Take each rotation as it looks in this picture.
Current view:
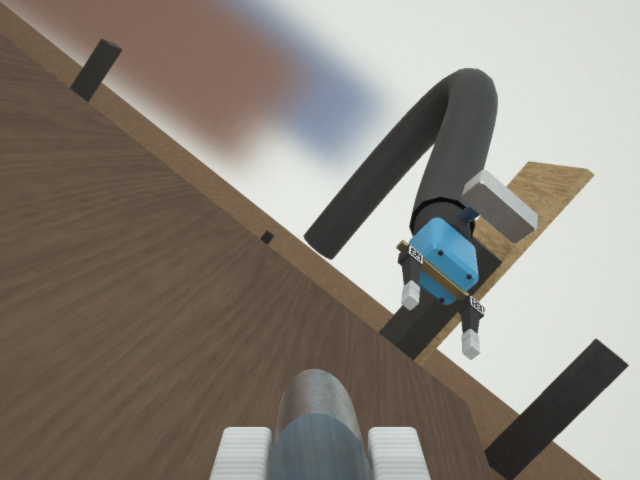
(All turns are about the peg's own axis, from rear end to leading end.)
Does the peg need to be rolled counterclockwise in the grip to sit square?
no
